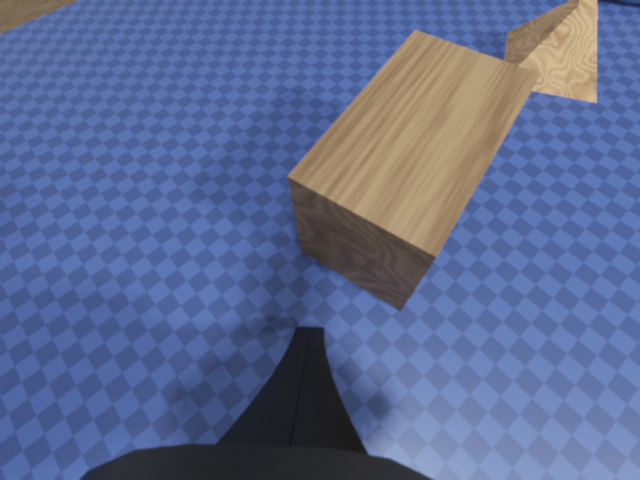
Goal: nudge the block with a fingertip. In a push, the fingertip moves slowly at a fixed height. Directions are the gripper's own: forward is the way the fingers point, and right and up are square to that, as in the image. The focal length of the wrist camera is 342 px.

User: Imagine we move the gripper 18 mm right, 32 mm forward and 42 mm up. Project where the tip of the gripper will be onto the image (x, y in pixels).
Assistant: (350, 224)

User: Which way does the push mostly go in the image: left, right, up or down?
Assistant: up

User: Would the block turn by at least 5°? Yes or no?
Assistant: Yes

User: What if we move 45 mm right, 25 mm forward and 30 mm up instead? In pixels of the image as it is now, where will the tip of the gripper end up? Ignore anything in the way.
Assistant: (407, 251)

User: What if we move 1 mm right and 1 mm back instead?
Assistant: (312, 331)

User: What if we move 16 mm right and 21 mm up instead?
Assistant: (347, 284)

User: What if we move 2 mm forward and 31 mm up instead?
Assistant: (310, 259)
